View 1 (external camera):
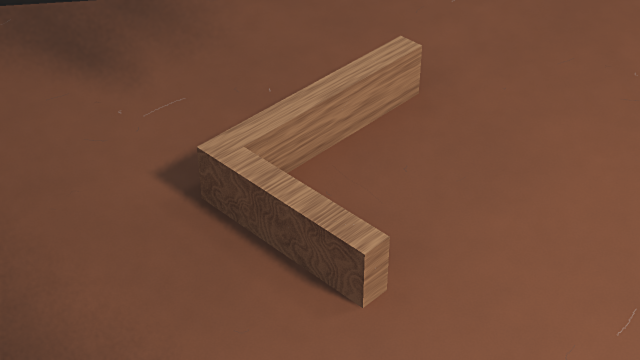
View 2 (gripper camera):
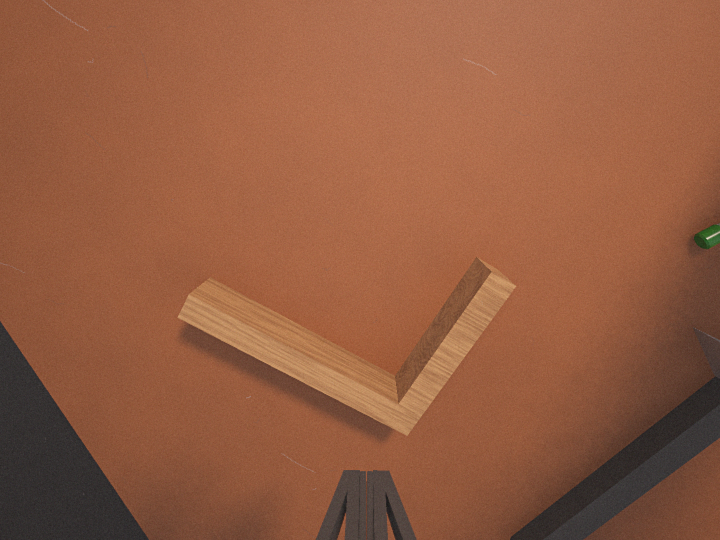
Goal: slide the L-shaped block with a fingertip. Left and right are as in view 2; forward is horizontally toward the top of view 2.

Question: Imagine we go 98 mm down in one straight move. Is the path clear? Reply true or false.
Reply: true
